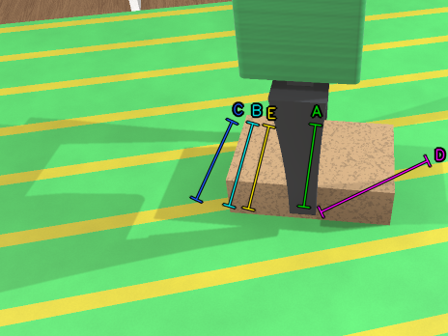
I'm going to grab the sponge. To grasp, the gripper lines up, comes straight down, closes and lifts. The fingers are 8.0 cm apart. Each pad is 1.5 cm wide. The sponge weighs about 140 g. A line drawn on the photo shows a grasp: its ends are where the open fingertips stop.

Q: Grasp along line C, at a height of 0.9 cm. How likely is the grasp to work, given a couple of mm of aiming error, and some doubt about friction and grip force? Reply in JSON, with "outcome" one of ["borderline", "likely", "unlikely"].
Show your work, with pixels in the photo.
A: Open fingertips: (196, 199) and (232, 121)
Way in: clear.
Between the pads: nothing. They close 0.8 cm to the side of it.
Answer: {"outcome": "unlikely"}
